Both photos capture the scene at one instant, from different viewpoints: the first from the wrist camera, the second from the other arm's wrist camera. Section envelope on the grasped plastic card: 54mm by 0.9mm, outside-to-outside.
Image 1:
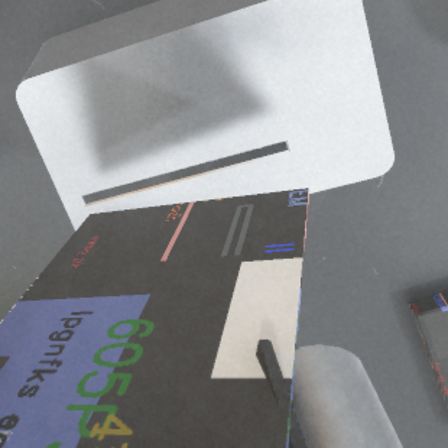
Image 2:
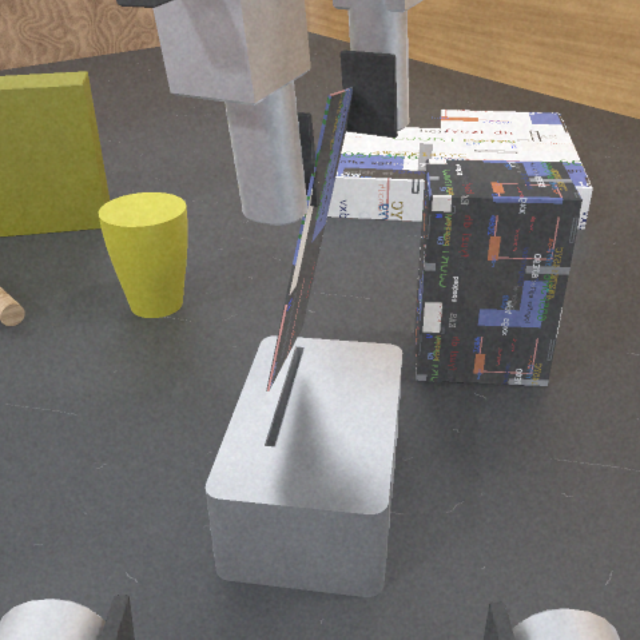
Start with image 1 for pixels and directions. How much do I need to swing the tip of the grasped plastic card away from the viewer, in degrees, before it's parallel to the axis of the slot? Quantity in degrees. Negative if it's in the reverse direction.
-8
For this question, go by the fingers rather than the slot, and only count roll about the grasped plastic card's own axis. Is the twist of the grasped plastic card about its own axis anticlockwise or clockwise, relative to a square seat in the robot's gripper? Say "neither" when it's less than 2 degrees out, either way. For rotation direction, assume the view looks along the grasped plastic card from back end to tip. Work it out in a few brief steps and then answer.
Across its tip, its midline runs from (95, 214) to (302, 190)
Square in the fingers, that would run from (91, 185) to (304, 223)
So it's rolled about 18° anticlockwise
Answer: Anticlockwise
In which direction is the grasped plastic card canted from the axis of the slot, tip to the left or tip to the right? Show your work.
Tip at (191, 203)
50 mm back along its center line: (127, 330)
If it were straight, that would be at (205, 371)
The difference has a component of 74.8 px to the left
At about 6.13 px/mm, that's 74.8 / 6.13 = 12.2 mm
Its back end leans asin(12.2 / 50) = 14° that way, so its tip points to the right
Answer: Right
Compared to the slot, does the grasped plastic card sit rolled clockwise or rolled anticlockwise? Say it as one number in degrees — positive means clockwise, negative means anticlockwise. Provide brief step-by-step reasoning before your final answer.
Across its tip, its midline runs from (95, 214) to (302, 190)
Matched to the slot, that would run from (96, 217) to (301, 186)
So it's rolled about 2° clockwise
Answer: 2
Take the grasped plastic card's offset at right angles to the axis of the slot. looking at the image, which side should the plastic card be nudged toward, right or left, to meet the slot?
left
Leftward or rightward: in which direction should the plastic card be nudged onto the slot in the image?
Leftward
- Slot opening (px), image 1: (180, 174)
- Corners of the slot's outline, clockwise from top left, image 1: (81, 197), (285, 142), (288, 151), (85, 205)
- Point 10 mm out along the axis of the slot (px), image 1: (182, 195)
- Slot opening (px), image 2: (286, 391)
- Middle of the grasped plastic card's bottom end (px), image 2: (286, 357)
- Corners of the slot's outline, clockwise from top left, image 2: (296, 345), (303, 346), (274, 445), (265, 445)
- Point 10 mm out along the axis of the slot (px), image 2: (285, 367)
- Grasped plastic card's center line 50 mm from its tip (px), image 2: (317, 210)
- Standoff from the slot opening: 15.9 mm
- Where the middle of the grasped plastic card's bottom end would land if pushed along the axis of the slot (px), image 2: (287, 395)
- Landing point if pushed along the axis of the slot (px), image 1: (188, 170)
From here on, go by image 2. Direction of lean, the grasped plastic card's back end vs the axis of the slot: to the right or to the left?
Right
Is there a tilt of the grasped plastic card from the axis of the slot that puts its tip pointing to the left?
Yes
